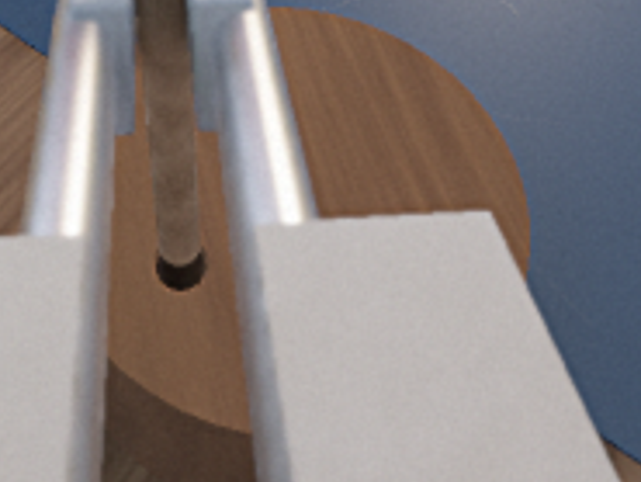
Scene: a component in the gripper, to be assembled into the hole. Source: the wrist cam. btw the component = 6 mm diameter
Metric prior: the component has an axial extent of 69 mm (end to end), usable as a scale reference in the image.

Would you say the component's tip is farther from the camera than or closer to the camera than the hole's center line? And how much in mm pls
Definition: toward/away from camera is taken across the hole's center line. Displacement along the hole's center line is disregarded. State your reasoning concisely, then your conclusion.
Leading end at x=179, y=244, hole at x=180, y=264
Gap along the axis ≈ 10.1 mm
Pushed straight in, it lands at x=180, y=285
Its miss has a component of 21.0 px closer to the camera
Scale that way ≈ 6.45 px/mm
Offset = 21.0 / 6.45 = 3.3 mm
So: 3.3 mm closer
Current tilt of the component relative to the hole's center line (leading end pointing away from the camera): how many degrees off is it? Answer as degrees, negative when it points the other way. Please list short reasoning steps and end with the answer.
If it were straight, the component would be seen about 33° from end-on
It's seen about 30° from end-on
Its top leans 33 - 30 = 3° closer to the camera, so its leading end points farther from the camera
So: 3
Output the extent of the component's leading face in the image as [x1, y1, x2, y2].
[158, 224, 200, 264]
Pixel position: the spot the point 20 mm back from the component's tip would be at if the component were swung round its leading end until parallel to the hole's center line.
x=177, y=153
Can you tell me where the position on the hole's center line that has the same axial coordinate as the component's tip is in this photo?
x=179, y=223
